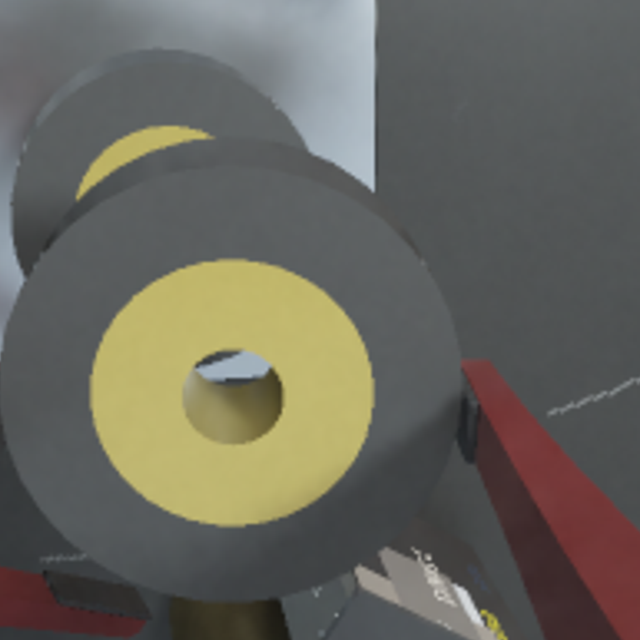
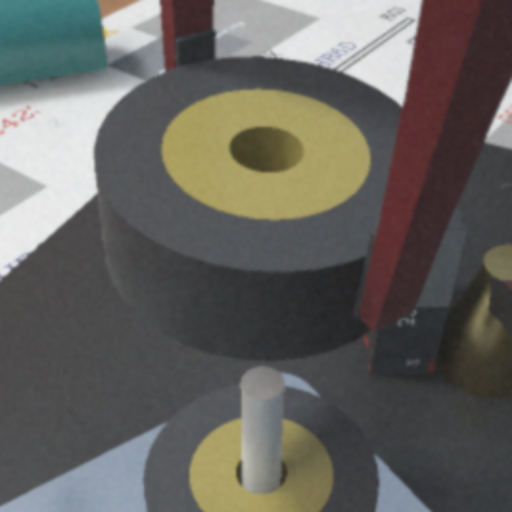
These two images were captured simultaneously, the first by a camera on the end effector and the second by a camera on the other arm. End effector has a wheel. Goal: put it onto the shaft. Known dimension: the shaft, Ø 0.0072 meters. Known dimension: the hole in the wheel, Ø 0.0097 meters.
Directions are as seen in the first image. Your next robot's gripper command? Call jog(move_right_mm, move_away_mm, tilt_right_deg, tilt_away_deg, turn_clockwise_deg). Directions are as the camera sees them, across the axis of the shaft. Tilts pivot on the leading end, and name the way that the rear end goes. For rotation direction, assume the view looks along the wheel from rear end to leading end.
jog(-3.0, -2.2, 5, 2, 0)
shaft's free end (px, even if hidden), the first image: (182, 268)
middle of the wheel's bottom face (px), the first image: (232, 343)
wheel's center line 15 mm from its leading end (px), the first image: (233, 391)
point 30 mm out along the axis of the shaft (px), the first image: (202, 344)
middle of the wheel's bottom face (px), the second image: (259, 244)
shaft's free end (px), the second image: (262, 382)
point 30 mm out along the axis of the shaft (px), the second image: (265, 238)
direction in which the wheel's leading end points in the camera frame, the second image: [-0.06, 0.65, 0.76]
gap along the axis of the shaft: 26.0 mm
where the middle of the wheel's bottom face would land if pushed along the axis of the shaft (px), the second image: (258, 366)
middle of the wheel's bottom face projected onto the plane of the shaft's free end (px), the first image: (211, 278)
